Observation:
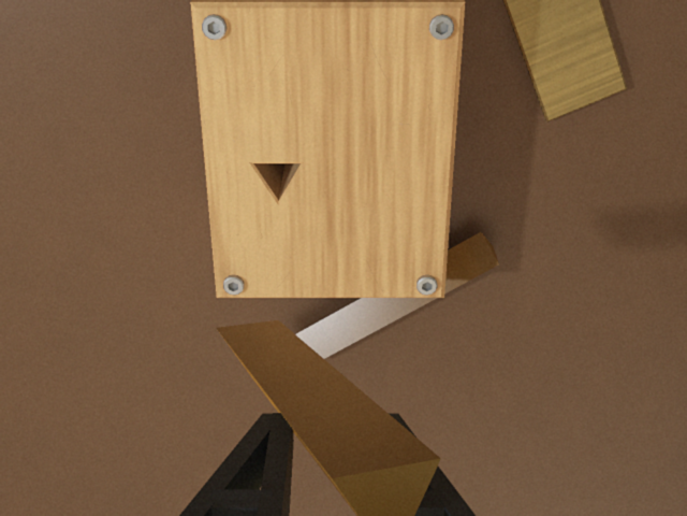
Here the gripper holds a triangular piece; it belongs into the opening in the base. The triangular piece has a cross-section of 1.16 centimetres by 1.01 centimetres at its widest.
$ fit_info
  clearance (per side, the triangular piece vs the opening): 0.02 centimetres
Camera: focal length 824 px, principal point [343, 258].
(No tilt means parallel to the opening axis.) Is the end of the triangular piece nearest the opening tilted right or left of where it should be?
left
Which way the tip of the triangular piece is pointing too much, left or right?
It points too much to the left.
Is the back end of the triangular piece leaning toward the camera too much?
Yes
